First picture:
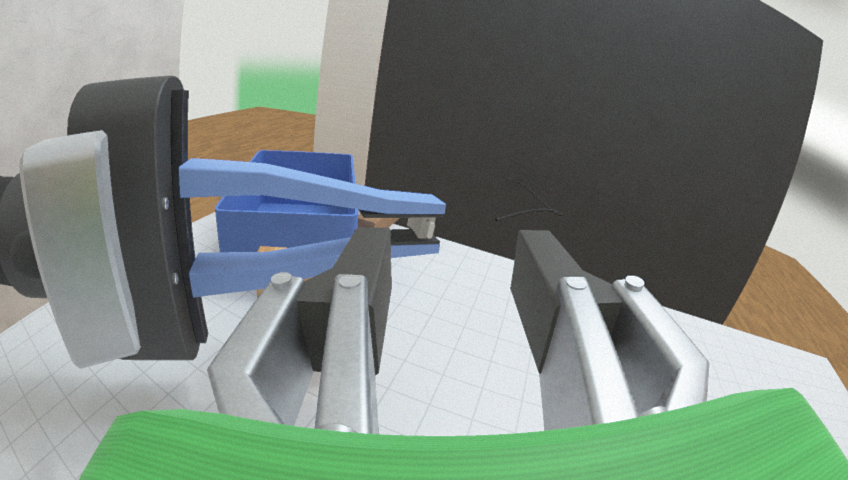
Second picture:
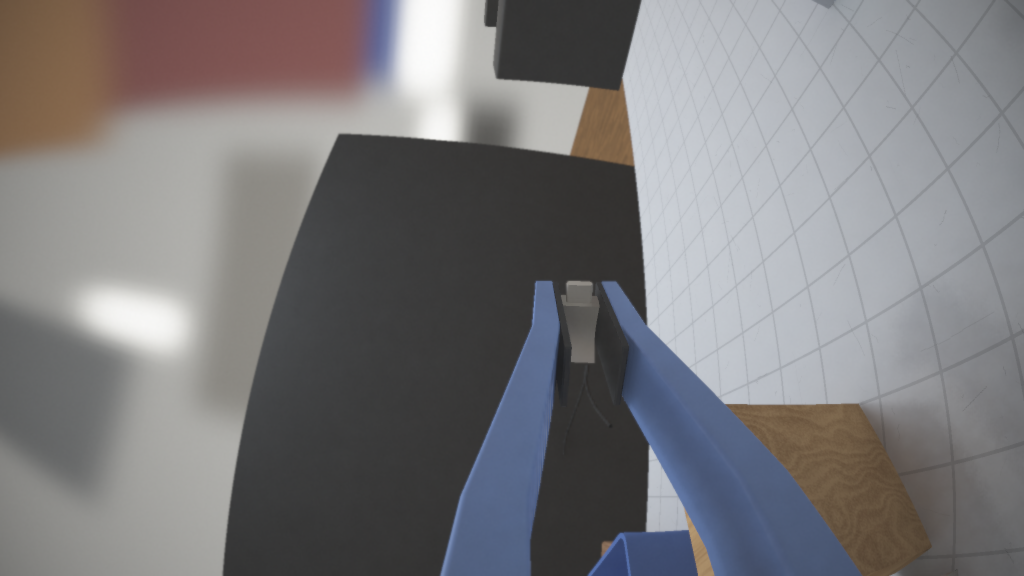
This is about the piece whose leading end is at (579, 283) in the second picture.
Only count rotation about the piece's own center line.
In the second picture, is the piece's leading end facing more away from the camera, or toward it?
toward

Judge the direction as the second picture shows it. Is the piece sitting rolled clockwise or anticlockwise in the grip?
clockwise

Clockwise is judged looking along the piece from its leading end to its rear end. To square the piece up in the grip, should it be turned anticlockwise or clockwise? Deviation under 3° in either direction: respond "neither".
anticlockwise

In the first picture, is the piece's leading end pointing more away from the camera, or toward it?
toward
